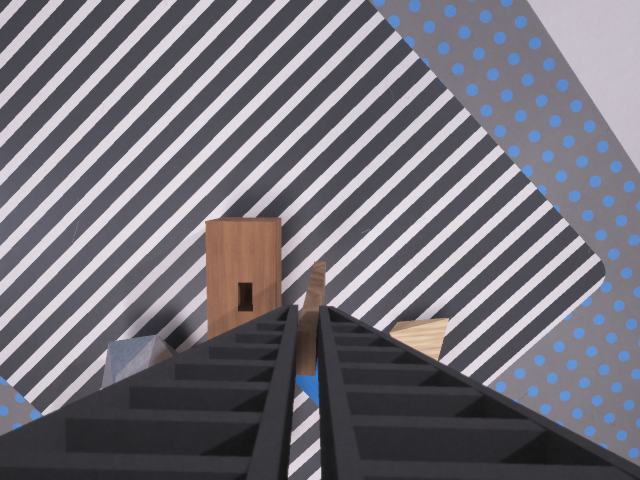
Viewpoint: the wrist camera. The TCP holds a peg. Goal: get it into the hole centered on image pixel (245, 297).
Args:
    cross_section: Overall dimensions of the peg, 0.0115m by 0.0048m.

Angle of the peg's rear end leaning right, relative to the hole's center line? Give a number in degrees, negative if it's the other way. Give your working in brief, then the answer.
Tip at (319, 275)
50 mm back along its center line: (311, 322)
If it were straight, that would be at (323, 308)
The difference has a component of 12.0 px left
At about 3.46 px/mm, that's 12.0 / 3.46 = 3.5 mm
Its rear end leans asin(3.5 / 50) = 4° that way, so its tip points right
Answer: -4
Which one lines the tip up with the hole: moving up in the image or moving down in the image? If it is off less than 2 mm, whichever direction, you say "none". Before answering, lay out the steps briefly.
Tip at (319, 275), hole at (245, 297)
Gap along the axis ≈ 9.1 mm
Pushed straight in, it lands at (319, 271)
Its miss has a component of 26.0 px up in the image
Scale that way ≈ 2.26 px/mm
Offset = 26.0 / 2.26 = 11.5 mm
Answer: Down
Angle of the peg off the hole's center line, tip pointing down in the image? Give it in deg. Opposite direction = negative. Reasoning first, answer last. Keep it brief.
Tip at (319, 275)
50 mm back along its center line: (311, 322)
If it were straight, that would be at (323, 308)
The difference has a component of 14.7 px down in the image
At about 3.37 px/mm, that's 14.7 / 3.37 = 4.4 mm
Its rear end leans asin(4.4 / 50) = 5° that way, so its tip points up in the image
Answer: -5
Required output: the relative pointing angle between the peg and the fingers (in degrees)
6°
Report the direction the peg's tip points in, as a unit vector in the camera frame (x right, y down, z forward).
[0.07, -0.19, 0.98]
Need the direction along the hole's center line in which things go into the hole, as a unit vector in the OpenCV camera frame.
[0.00, -0.10, 0.99]
